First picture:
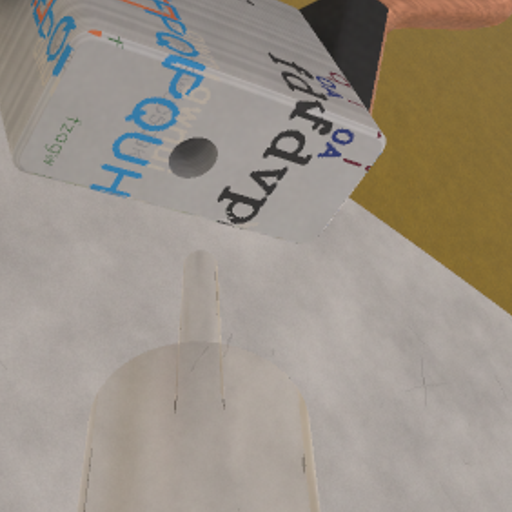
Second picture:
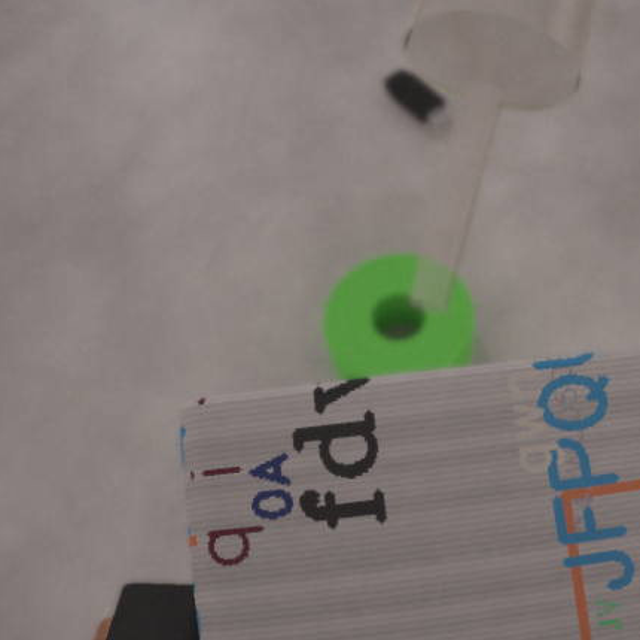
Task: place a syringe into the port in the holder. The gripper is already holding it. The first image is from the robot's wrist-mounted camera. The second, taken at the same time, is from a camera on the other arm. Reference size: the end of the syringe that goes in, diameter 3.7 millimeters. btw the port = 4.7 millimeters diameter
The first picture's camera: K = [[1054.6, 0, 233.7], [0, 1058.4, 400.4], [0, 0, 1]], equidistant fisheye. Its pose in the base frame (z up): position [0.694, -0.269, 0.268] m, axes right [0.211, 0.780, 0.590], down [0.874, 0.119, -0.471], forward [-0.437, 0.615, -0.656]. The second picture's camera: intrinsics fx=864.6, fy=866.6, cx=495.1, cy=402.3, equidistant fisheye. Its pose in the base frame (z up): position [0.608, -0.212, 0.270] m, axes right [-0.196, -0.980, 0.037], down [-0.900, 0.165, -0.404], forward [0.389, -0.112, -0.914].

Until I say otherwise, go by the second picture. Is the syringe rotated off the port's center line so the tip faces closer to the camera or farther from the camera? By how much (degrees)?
1° farther

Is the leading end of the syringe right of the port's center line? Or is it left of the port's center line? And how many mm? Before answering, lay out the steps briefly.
Tip at (428, 306), port at (462, 395)
Gap along the axis ≈ 8.6 mm
Pushed straight in, it lands at (442, 412)
Its miss has a component of 22.0 px left
Scale that way ≈ 13.59 px/mm
Offset = 22.0 / 13.59 = 1.6 mm
=> 1.6 mm left

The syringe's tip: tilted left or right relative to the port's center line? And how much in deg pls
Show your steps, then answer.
Tip at (428, 306)
20 mm back along its center line: (484, 91)
If it were straight, that would be at (402, 91)
The difference has a component of 80.6 px right
At about 11.54 px/mm, that's 80.6 / 11.54 = 7.0 mm
Its tail end leans asin(7.0 / 20) = 20° that way, so its tip points left
=> 20° left

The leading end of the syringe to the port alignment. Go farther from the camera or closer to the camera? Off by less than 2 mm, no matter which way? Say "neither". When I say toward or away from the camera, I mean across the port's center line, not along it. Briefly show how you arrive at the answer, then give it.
The second picture: tip at (428, 306), port at (462, 395)
The first picture: tip at (200, 264), port at (193, 158)
Let g be the gap along the axis, d the offset away from the second picture's camera, and s the offset to the right in the second picture
s ≈ -1.6 mm
In the second picture it looks 7.3 mm out along the axis: 0.98 g - 0.21 d = 7.3
In the first picture it looks -3.3 mm across the axis (right is positive): -0.81 d - 0.59 s = -3.3
Solving: g = 8.6 mm, d = 5.2 mm
=> Closer
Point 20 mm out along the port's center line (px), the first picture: (261, 311)
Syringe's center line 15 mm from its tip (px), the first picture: (199, 366)
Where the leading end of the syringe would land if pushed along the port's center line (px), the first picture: (175, 204)
